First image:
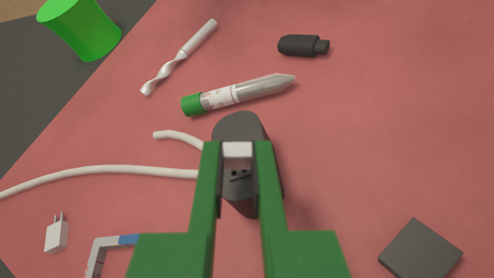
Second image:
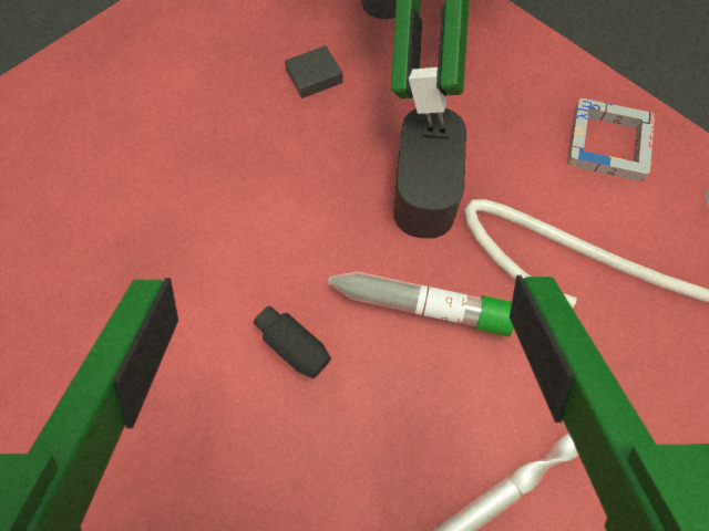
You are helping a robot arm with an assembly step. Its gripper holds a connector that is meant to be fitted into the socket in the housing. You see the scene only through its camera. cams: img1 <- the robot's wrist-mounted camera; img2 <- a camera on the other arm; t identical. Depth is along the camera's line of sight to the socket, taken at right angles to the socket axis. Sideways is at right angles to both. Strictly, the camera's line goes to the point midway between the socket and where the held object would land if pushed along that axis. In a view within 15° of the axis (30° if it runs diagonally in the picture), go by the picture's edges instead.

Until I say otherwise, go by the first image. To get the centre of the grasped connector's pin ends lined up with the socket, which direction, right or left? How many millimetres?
0.5 mm left

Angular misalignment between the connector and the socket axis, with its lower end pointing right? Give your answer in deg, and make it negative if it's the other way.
-10

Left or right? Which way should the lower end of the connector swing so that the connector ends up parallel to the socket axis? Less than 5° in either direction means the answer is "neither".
Right

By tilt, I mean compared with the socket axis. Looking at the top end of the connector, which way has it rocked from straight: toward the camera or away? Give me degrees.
Toward the camera, 21°

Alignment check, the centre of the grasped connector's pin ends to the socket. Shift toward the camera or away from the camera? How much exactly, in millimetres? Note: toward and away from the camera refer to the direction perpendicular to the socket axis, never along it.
0.6 mm away

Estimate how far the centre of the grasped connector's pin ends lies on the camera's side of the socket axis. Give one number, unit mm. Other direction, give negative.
+0.6

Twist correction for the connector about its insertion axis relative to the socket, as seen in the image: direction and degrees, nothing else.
counterclockwise 10°

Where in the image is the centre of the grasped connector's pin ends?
(237, 168)

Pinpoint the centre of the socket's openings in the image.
(238, 171)

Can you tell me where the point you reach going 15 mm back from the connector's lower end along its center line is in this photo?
(237, 157)

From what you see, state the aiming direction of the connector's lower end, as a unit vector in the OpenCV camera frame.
[-0.02, 0.38, 0.92]

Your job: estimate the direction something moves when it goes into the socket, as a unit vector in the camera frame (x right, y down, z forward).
[0.34, 0.52, 0.78]

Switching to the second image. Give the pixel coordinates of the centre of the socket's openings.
(436, 129)

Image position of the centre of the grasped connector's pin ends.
(436, 123)

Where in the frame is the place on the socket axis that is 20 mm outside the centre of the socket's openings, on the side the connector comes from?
(442, 98)

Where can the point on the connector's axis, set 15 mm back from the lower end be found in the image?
(428, 93)

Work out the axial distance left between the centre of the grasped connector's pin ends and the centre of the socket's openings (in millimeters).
3.5

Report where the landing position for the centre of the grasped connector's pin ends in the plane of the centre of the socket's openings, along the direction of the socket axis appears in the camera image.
(434, 128)

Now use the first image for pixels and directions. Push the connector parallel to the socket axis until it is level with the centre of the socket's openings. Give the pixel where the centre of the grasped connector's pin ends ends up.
(240, 171)

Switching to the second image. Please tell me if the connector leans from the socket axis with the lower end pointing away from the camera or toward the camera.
Toward
